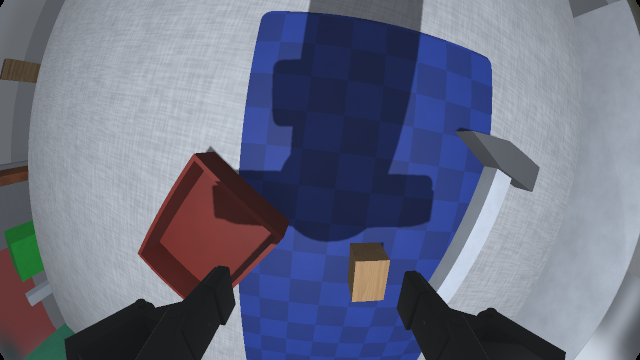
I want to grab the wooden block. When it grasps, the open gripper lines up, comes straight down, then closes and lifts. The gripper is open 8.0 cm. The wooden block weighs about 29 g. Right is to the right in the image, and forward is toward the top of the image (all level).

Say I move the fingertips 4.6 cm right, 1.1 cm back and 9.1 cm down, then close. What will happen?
The fingers miss it, and close on air.

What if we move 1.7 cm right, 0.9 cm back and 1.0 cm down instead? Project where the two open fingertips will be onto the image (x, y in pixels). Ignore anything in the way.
(271, 292) and (420, 289)

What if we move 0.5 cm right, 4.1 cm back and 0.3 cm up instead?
(254, 346) and (396, 346)

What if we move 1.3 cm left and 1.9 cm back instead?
(216, 310) and (369, 320)

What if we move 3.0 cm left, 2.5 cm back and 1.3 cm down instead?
(203, 301) and (335, 314)
